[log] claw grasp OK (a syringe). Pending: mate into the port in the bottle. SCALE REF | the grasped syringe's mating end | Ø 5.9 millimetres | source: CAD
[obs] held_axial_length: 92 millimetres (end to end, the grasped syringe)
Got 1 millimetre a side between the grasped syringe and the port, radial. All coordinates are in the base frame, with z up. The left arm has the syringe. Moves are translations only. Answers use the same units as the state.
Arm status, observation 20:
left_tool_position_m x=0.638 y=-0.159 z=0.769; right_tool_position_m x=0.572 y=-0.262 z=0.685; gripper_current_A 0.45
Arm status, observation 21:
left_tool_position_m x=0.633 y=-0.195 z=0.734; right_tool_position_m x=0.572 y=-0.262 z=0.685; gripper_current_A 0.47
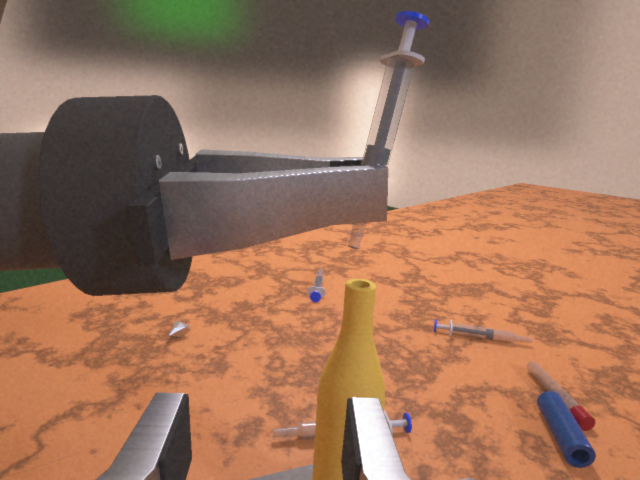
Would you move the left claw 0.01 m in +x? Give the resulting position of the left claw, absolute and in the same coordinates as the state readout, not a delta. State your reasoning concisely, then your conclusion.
Now at x=0.633 y=-0.195 z=0.734
Move by x=0.010 y=0.000 z=0.000
x: 0.633 + 0.010 = 0.643
y: -0.195 + 0.000 = -0.195
z: 0.734 + 0.000 = 0.734
So: x=0.643 y=-0.195 z=0.734

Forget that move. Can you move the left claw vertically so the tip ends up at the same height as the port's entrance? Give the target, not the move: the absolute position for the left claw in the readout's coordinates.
x=0.633 y=-0.195 z=0.719

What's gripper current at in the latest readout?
0.47 A
